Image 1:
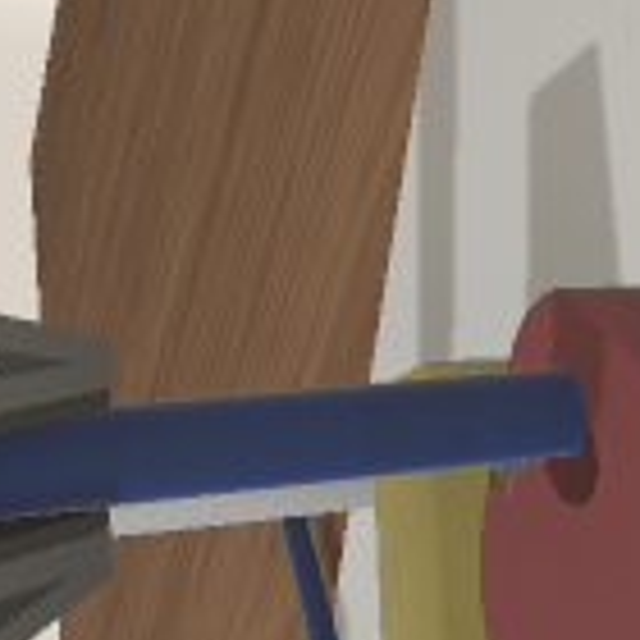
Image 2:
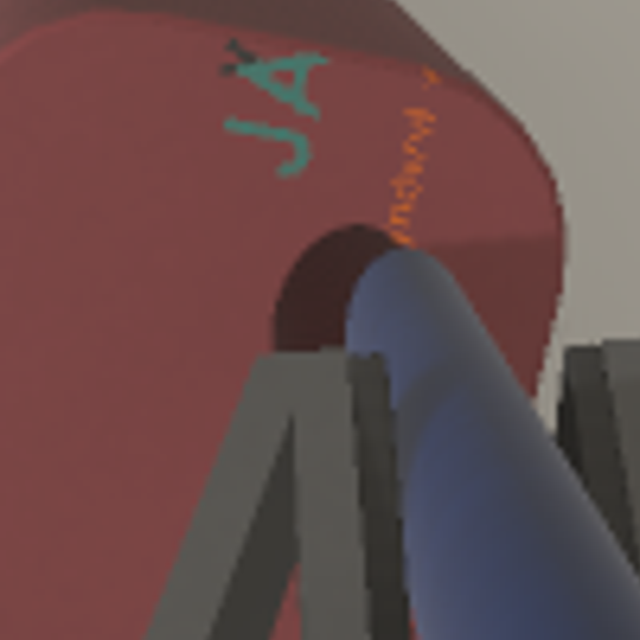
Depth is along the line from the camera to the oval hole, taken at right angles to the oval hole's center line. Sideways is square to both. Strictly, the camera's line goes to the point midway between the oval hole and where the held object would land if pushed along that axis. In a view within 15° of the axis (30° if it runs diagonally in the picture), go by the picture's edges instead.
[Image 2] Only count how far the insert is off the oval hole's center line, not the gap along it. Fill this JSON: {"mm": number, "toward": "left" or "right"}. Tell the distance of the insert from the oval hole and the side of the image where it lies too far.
{"mm": 2, "toward": "right"}
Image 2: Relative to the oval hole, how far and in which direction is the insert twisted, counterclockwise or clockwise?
It's twisted 14° counterclockwise.
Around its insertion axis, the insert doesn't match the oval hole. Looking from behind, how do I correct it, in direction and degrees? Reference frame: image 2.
Clockwise by 14°
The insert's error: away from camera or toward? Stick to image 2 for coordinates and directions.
Away from the camera.
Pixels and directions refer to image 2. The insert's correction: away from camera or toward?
Toward the camera.
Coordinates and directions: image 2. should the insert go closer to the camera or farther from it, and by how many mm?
closer to the camera, 2 mm
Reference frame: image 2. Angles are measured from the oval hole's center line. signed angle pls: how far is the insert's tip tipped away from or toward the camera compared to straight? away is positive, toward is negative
+7°
